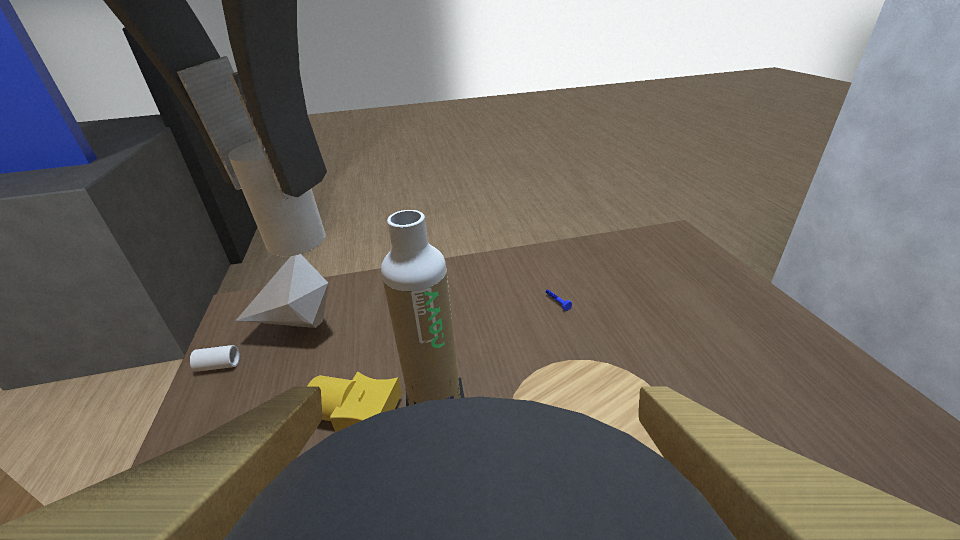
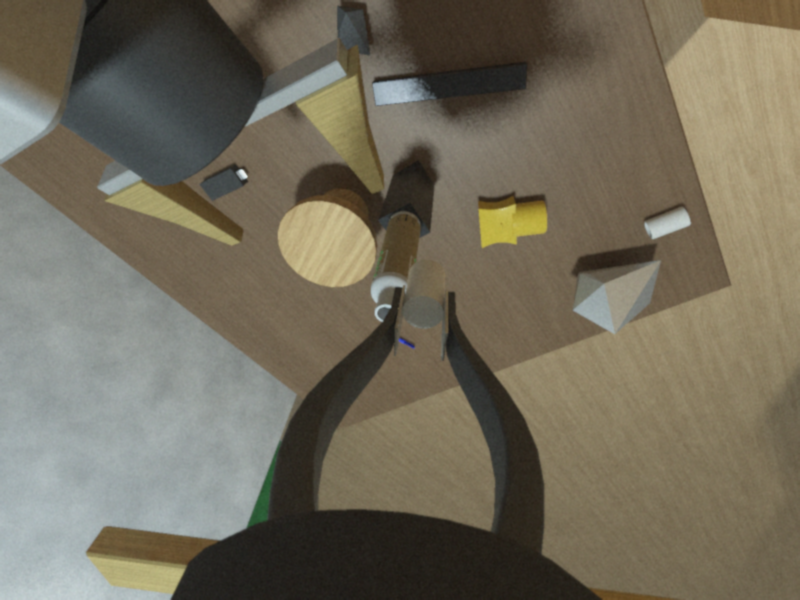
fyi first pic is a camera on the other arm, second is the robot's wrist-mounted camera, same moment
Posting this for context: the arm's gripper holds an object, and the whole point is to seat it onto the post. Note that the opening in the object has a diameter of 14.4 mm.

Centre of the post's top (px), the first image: (405, 217)
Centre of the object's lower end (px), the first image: (296, 241)
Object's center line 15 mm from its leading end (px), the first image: (280, 197)
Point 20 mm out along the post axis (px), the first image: (396, 161)
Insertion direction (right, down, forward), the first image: [0.05, 0.83, 0.56]
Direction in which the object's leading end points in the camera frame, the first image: [0.05, 0.80, 0.59]
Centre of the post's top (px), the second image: (386, 314)
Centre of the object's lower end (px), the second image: (427, 275)
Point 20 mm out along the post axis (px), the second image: (381, 340)
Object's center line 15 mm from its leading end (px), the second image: (425, 292)
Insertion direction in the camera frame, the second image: [0.10, -0.62, 0.77]
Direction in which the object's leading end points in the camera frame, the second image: [0.11, -0.59, 0.80]
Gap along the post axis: 2.8 mm
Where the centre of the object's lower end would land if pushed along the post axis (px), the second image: (427, 271)
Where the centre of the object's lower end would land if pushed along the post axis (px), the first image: (299, 248)
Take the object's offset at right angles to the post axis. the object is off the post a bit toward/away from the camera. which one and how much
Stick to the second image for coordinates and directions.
toward, 31.6 mm
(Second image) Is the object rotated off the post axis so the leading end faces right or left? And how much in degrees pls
0.8 degrees right
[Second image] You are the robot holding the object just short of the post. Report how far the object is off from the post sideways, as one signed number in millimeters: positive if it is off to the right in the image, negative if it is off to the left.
+17.4 mm
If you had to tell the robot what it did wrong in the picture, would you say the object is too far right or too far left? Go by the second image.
I'd say it's too far right.
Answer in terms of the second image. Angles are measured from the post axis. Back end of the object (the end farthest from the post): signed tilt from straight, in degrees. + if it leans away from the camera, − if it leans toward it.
-2.2°
